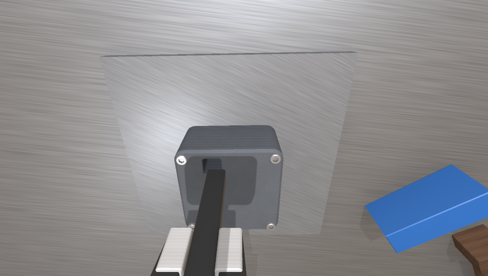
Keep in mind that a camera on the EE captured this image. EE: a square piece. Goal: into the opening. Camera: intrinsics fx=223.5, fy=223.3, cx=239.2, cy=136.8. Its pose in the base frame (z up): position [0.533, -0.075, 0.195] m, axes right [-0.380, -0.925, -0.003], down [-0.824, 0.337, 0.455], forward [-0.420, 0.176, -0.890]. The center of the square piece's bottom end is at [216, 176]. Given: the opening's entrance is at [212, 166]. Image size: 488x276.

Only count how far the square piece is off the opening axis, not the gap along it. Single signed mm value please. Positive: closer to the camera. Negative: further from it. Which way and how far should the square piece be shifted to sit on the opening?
5
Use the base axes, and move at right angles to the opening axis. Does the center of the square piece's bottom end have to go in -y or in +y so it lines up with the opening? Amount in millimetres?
+y, 1 mm
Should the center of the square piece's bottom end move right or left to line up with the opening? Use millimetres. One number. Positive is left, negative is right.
4
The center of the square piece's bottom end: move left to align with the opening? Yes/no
Yes
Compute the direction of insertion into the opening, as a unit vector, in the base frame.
[0.00, 0.00, -1.00]
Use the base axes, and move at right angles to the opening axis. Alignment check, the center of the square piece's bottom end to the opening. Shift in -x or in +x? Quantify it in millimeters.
+x, 6 mm
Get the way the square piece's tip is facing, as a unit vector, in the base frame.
[0.00, 0.00, -1.00]
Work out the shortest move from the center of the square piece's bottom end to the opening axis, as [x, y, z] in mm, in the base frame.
[6.0, 0.6, 0.0]
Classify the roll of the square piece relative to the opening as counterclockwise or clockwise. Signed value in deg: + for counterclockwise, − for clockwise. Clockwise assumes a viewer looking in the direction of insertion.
-1
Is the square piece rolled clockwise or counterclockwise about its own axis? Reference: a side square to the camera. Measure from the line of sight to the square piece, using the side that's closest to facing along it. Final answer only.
Counterclockwise
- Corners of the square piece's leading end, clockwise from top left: [207, 168], [225, 168], [225, 183], [208, 183]
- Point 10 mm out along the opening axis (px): [210, 176]
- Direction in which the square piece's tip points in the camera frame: [0.00, -0.46, 0.89]
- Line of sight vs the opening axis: 35 deg
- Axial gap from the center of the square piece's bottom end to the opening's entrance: 3 mm
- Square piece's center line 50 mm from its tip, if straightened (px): [205, 247]
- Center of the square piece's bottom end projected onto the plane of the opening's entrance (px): [217, 173]
